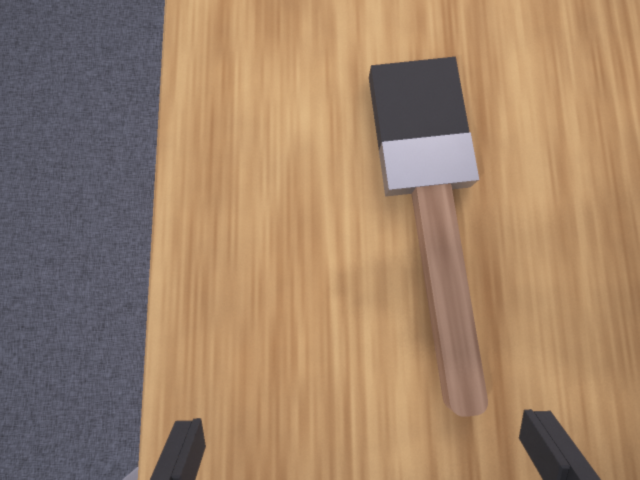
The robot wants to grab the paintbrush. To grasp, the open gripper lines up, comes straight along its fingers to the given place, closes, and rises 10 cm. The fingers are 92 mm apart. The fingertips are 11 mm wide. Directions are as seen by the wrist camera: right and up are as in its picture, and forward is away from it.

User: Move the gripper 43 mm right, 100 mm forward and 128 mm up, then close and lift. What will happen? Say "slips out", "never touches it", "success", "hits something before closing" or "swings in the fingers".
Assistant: success
